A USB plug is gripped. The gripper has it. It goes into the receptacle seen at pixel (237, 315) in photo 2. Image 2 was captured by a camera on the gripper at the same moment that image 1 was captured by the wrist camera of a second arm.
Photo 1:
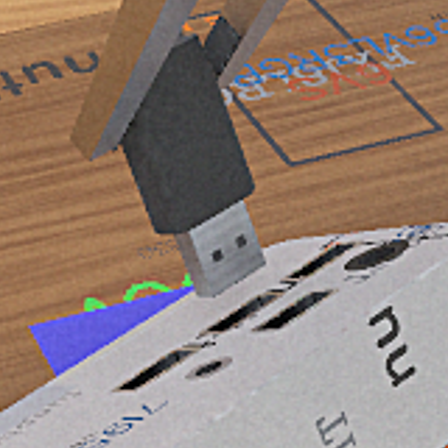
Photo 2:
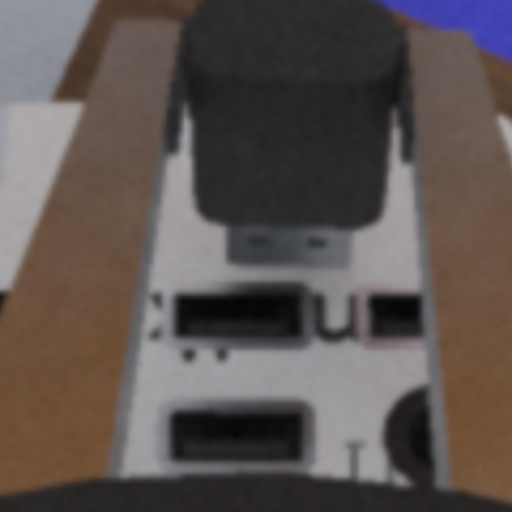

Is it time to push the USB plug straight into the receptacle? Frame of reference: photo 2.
Not yet. Tilt the USB plug's rear end 2.9° to the far side, pivoting on its tip. Move the USB plug 4.8 mm left and 5.5 mm to the near side. Then push it straight in.
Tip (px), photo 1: [232, 281]
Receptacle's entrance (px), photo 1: [242, 313]
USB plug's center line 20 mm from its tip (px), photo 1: [188, 165]
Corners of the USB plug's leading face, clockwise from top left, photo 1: [196, 297], [249, 264], [268, 264], [214, 298]
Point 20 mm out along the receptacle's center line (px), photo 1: [194, 196]
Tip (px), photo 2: [288, 246]
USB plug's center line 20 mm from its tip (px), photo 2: [291, 145]
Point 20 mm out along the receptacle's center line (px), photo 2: [236, 209]
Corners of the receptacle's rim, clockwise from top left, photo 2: [173, 291], [302, 292], [303, 339], [171, 339]
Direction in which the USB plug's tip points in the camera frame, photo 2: [-0.01, 0.60, 0.80]
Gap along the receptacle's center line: 3.6 mm
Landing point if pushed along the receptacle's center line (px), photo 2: [288, 265]
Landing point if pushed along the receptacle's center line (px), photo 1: [240, 301]
